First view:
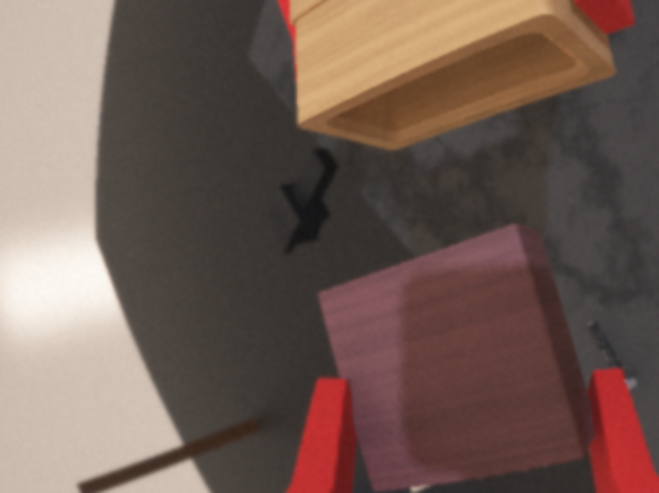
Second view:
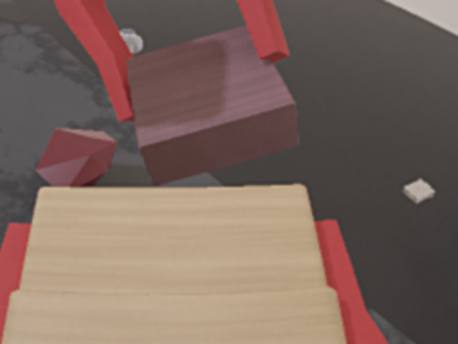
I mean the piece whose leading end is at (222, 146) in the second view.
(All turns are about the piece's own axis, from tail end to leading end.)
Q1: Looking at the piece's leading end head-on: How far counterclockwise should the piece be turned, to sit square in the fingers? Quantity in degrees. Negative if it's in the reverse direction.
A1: 22.1
